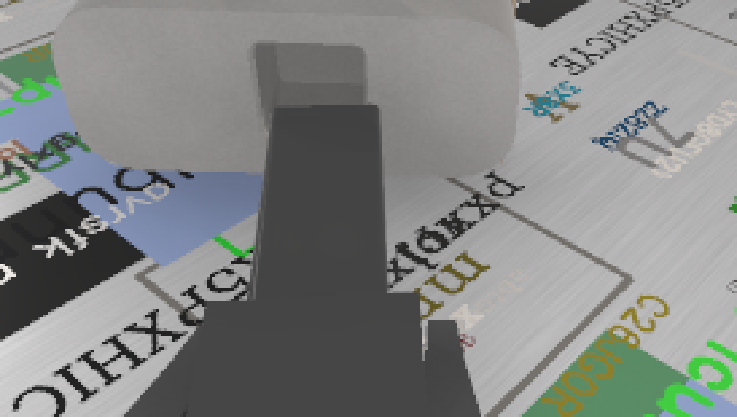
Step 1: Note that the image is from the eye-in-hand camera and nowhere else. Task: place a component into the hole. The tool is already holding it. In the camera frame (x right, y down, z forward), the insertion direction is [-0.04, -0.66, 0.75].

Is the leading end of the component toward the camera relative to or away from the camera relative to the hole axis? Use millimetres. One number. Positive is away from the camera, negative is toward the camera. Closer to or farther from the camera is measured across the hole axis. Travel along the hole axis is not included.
+5.3
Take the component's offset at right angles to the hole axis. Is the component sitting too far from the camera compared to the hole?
Yes
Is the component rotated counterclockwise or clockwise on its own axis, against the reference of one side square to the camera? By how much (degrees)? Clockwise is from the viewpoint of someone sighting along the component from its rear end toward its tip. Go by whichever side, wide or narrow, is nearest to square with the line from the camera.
6° counterclockwise
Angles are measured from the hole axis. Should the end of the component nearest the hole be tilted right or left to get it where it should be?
right
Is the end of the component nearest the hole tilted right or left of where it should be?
left
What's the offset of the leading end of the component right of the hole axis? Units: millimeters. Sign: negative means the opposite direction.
+5.3
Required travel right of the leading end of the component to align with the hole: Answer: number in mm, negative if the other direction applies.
-5.3
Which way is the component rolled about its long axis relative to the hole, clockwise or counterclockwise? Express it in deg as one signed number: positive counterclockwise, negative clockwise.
0
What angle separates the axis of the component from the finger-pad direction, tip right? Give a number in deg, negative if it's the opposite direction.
-5
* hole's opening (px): (311,94)
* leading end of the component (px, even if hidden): (329,146)
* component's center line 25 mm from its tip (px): (326,232)
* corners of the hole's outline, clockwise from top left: (251,45), (361,49), (366,138), (264,135)
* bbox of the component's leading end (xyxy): [277, 105, 378, 184]
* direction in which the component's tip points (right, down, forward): [-0.12, -0.65, 0.75]
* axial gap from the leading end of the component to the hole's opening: 8.3 mm
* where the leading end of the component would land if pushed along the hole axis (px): (334,122)
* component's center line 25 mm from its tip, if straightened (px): (314,232)
